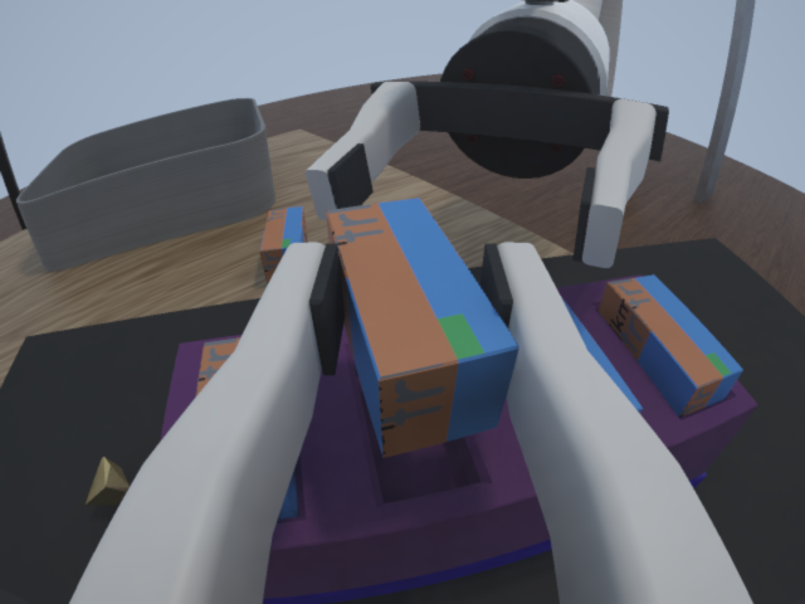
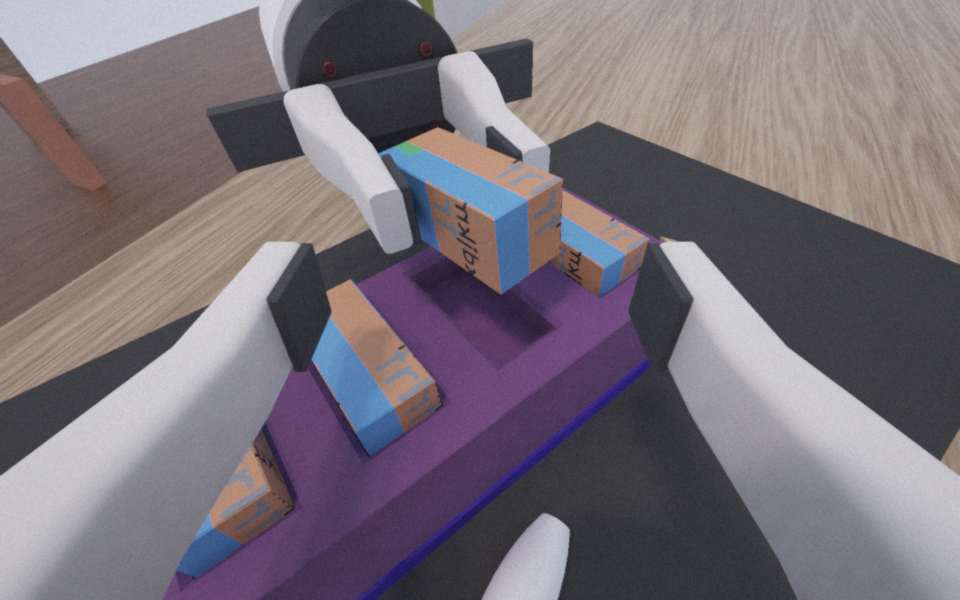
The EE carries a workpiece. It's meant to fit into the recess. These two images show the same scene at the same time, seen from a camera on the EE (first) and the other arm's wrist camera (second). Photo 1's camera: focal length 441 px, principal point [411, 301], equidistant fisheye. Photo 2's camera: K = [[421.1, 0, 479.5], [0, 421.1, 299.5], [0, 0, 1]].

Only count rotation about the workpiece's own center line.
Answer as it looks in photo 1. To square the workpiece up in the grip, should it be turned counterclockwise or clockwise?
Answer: clockwise
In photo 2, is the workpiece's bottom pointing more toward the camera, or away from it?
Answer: away
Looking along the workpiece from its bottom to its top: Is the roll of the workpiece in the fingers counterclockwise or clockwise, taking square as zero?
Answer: clockwise
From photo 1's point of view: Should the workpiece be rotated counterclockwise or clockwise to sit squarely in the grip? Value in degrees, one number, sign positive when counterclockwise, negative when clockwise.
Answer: -17
